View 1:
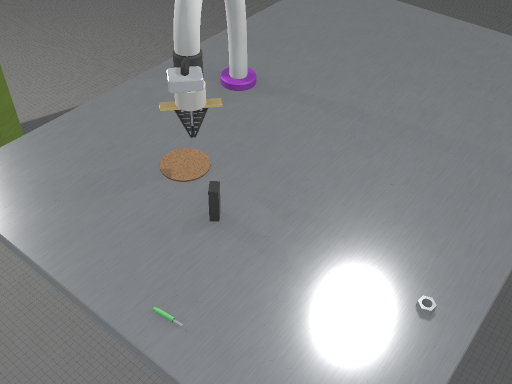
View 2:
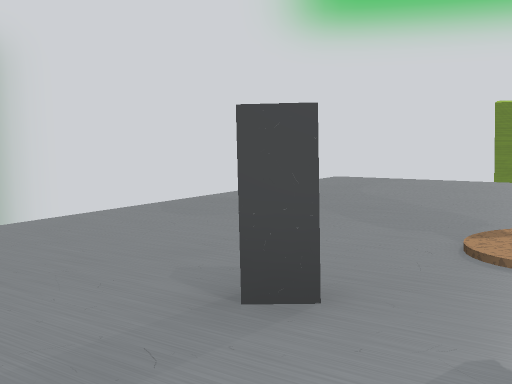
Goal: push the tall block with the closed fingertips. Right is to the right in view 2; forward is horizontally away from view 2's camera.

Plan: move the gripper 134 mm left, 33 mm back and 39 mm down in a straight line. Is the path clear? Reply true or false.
false
